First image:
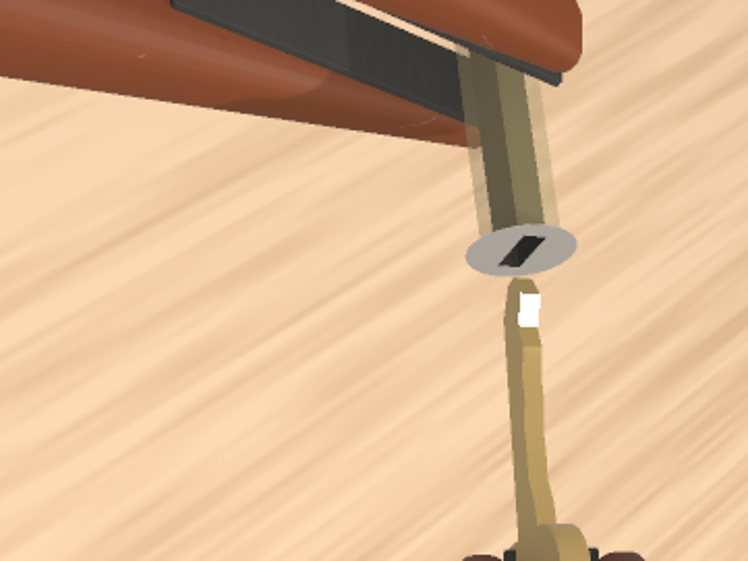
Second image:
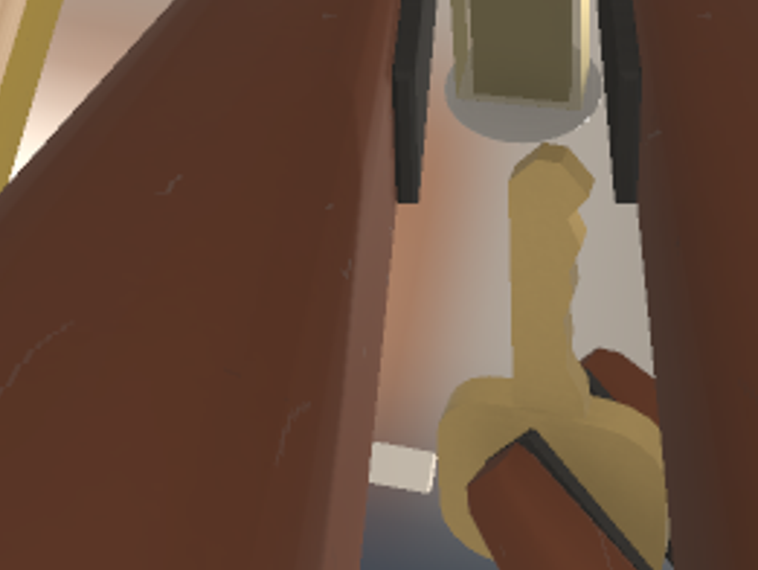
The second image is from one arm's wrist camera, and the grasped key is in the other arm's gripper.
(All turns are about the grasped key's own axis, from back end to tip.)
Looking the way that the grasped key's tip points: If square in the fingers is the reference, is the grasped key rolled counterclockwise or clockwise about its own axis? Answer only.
clockwise

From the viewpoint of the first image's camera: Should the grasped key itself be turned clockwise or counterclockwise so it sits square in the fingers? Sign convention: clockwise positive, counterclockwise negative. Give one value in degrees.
-19

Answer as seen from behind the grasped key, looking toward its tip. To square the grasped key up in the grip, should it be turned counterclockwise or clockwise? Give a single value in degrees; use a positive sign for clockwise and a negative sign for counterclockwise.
-19

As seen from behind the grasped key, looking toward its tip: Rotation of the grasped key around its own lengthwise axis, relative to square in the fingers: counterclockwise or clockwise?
clockwise

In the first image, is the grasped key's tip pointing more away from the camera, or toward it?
away
